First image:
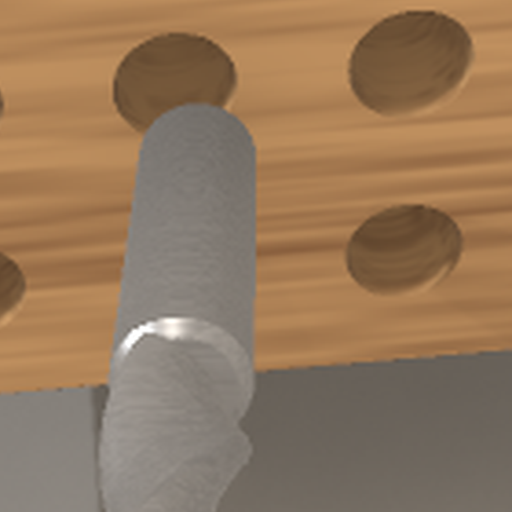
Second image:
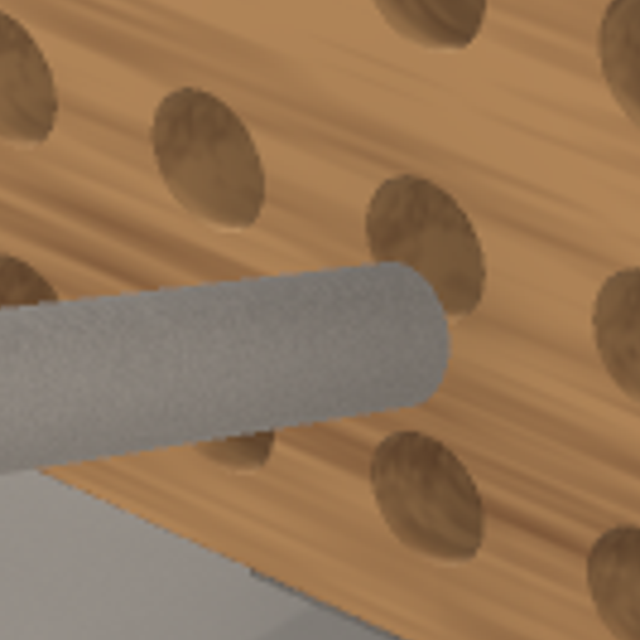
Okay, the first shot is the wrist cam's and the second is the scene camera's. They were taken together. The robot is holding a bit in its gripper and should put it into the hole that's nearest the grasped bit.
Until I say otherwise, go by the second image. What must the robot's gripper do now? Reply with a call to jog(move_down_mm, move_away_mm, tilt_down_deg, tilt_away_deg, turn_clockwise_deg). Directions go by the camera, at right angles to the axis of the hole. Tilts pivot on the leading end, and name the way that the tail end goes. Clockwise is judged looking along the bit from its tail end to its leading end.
jog(-4.6, -1.8, 14, 4, 0)
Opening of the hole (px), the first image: (175, 87)
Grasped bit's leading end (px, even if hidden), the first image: (197, 154)
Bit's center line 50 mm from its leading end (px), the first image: (176, 441)
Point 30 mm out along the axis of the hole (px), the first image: (204, 305)
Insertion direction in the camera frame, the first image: [-0.03, -0.69, 0.72]
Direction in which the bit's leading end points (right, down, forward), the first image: [0.10, -0.51, 0.85]
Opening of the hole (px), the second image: (425, 249)
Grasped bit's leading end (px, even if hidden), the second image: (407, 333)
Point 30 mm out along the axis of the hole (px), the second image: (128, 403)
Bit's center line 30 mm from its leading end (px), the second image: (78, 380)
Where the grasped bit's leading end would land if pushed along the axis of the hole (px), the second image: (441, 314)
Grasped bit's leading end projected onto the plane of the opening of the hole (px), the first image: (194, 129)
